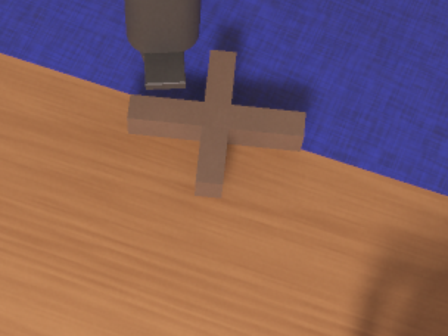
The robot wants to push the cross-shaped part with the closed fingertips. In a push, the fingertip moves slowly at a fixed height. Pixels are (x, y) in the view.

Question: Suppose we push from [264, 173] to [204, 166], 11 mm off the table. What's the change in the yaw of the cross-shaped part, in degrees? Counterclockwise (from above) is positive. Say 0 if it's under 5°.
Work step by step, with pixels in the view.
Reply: In the view, it goes mostly left.
The center of mass is at [215, 123].
The push's line passes below the center of mass.
Pushing left, below the center of mass, turns it clockwise.
Answer: -21
